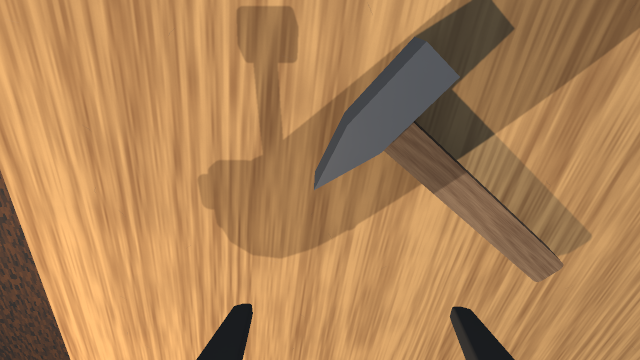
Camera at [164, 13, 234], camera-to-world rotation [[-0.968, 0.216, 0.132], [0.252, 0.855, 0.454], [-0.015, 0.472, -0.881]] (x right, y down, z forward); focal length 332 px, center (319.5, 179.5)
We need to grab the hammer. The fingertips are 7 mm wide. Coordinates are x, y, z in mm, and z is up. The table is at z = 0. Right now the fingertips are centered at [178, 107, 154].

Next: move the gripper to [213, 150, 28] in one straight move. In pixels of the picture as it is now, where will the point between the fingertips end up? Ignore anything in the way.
[306, 219]

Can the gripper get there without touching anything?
Yes

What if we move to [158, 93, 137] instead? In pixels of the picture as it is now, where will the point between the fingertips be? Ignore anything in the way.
[393, 238]
